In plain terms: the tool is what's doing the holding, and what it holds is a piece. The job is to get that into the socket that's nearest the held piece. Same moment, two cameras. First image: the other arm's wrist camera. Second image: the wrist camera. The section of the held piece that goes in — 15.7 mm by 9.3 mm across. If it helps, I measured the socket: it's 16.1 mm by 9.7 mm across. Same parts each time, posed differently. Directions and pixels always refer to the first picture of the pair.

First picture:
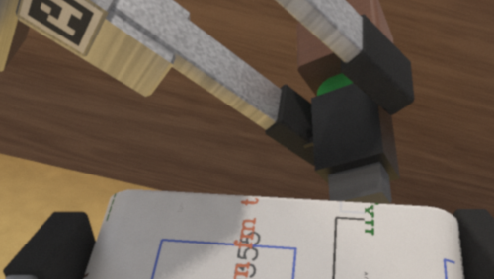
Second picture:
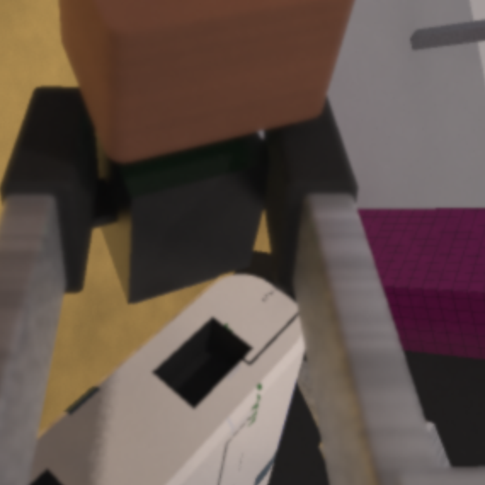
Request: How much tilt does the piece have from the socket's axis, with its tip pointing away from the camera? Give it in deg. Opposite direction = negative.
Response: 7

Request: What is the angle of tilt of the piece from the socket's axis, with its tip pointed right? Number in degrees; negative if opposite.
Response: 5

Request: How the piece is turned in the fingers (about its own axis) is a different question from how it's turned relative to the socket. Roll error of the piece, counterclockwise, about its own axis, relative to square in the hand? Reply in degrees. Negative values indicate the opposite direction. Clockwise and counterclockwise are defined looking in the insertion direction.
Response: 21

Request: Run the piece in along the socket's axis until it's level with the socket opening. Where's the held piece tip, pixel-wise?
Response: [360, 241]

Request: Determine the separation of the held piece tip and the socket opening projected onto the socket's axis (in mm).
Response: 12.3 mm

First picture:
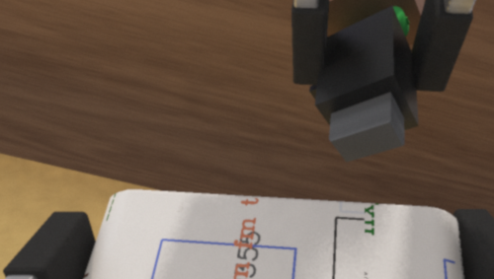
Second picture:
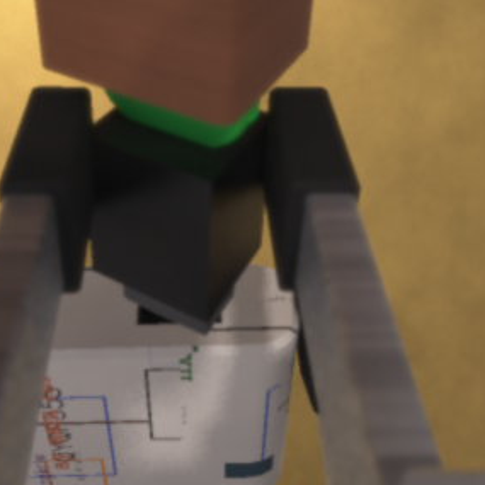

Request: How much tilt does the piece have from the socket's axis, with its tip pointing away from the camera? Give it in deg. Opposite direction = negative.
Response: -3

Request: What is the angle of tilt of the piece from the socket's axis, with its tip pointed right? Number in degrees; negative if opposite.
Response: -1

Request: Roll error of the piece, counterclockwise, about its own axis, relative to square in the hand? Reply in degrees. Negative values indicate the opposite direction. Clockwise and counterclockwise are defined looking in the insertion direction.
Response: -31

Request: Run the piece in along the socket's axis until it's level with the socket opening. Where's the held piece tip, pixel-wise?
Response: [366, 198]

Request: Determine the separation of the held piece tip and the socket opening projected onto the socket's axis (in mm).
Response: 15.5 mm

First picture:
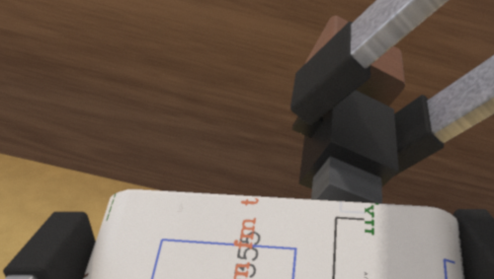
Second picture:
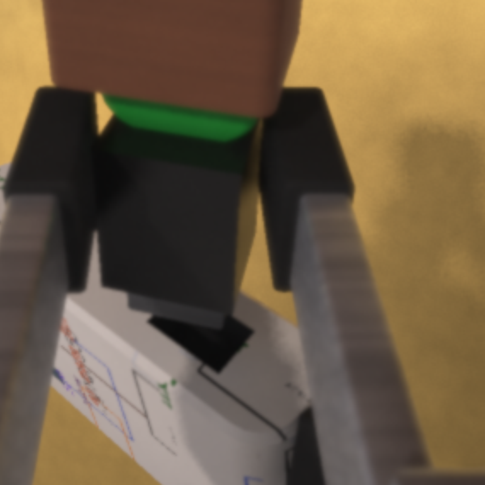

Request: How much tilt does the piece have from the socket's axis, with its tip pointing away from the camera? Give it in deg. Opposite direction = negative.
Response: -10

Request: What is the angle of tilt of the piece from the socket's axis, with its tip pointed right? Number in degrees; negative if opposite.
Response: 0

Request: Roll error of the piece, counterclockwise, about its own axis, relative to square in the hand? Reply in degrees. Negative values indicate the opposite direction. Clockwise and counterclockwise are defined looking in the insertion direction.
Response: -16

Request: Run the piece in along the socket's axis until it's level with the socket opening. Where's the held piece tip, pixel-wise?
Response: [345, 221]

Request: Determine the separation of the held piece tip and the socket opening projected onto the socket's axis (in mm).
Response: 5.0 mm

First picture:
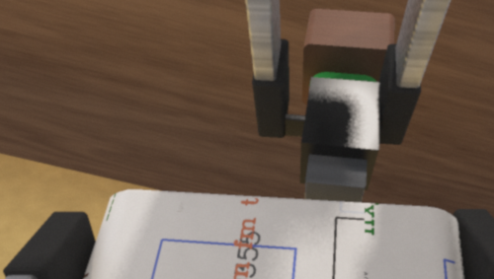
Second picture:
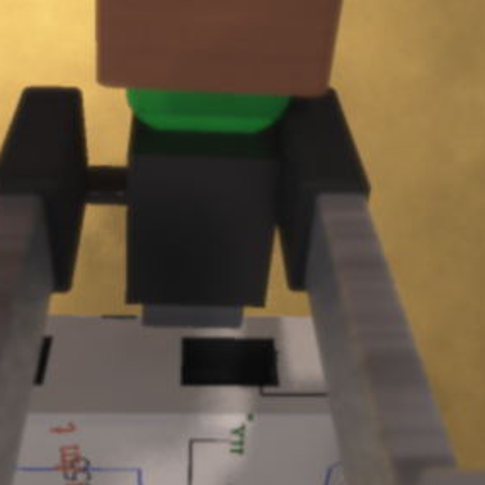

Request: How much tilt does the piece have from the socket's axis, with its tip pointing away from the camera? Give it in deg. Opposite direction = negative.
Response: -4

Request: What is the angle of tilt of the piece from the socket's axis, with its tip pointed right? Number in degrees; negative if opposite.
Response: -2

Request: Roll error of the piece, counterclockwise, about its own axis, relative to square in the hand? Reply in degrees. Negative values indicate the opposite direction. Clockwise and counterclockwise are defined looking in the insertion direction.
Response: 0

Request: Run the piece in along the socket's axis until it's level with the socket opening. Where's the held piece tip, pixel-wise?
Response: [332, 226]

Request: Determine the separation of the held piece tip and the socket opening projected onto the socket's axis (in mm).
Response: 9.5 mm

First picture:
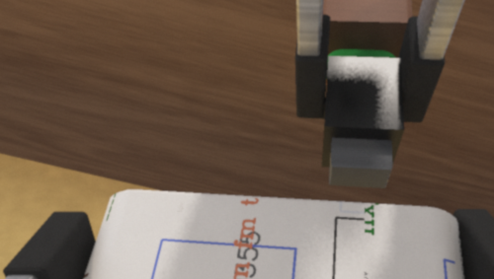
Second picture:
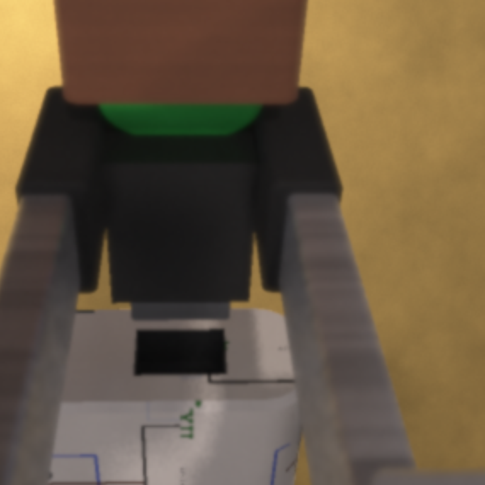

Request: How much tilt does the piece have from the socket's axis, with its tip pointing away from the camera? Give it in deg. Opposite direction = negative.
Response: 0

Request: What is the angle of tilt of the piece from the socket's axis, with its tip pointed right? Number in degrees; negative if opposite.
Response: 0

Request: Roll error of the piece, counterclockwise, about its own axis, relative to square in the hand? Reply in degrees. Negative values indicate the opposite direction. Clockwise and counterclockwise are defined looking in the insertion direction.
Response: 0

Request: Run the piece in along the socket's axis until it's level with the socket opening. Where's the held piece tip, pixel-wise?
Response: [358, 222]

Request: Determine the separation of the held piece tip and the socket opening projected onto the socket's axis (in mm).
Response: 13.3 mm
